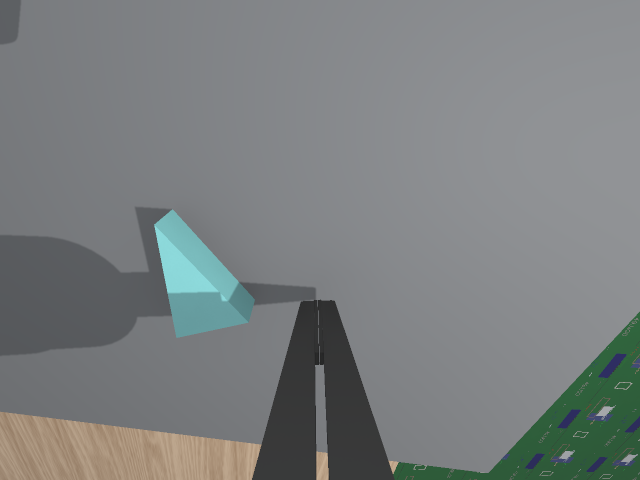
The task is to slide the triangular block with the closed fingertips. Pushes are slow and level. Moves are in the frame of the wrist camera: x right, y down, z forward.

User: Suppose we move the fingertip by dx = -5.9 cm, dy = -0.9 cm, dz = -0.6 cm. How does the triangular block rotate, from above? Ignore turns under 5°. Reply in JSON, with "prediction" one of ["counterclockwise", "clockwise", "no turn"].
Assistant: {"prediction": "clockwise"}
